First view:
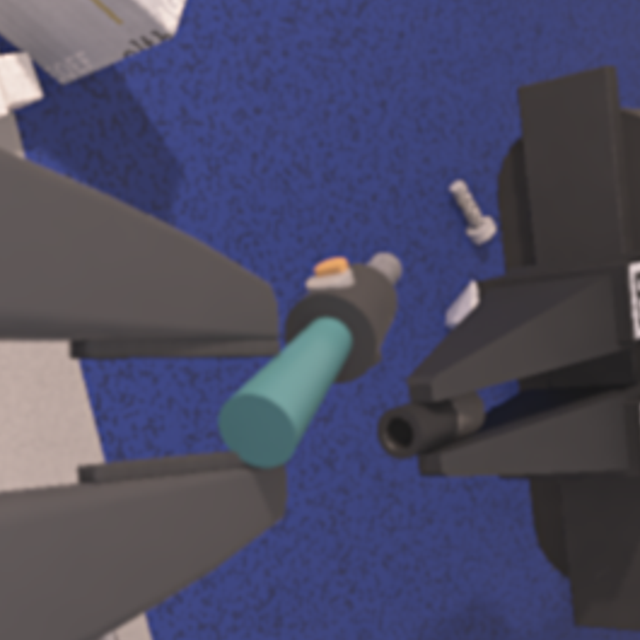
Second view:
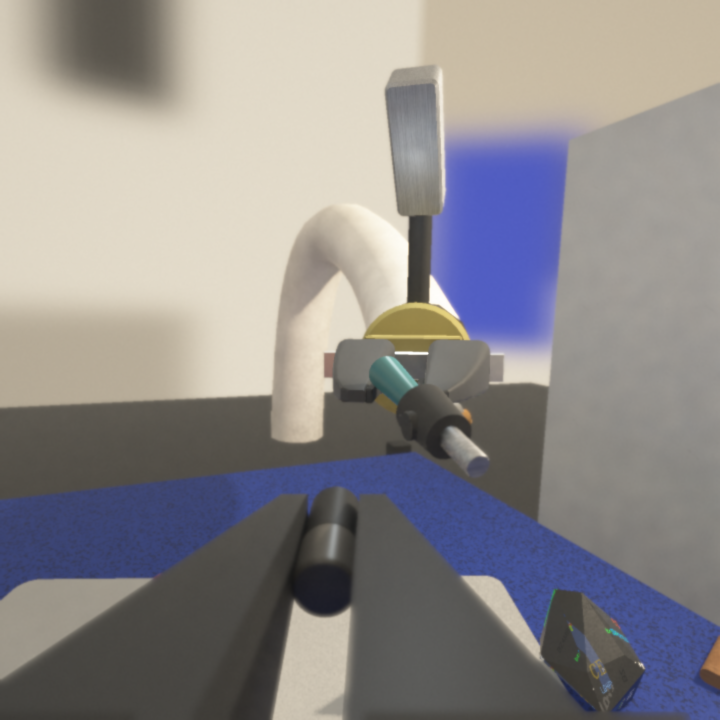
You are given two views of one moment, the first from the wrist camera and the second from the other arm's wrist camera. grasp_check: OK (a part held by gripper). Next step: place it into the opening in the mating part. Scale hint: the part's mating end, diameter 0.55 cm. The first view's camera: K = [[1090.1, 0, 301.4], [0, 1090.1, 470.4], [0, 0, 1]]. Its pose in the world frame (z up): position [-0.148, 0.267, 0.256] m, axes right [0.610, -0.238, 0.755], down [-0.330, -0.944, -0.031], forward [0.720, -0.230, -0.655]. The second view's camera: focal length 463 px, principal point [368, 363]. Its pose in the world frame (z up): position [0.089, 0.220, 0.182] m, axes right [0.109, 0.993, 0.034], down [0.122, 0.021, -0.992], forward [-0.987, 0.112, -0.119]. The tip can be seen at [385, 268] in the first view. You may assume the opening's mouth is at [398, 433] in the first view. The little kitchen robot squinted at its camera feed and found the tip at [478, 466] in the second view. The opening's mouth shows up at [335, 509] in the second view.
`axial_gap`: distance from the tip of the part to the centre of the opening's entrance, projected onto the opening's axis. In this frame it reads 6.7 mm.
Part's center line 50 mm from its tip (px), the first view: [270, 414]
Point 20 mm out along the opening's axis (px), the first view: [334, 458]
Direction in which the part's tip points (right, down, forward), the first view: [0.36, -0.52, 0.77]
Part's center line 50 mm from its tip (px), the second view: [390, 377]
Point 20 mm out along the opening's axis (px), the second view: [341, 469]
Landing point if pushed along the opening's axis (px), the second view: [486, 480]
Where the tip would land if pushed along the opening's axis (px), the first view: [407, 265]

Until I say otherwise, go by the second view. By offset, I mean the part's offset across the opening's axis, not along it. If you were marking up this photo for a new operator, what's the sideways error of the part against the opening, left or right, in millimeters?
Right, 29.5 mm

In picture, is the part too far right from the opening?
Yes

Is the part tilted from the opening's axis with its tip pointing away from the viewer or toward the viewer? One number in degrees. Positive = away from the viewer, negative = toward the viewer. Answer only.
+15

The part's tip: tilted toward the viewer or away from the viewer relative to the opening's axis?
Away

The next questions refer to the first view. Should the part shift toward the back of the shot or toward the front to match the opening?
Toward the back

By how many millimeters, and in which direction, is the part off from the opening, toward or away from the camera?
10.2 mm toward the camera

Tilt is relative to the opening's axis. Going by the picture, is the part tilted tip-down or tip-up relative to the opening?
tip-up

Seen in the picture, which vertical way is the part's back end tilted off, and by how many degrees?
Down, 20°
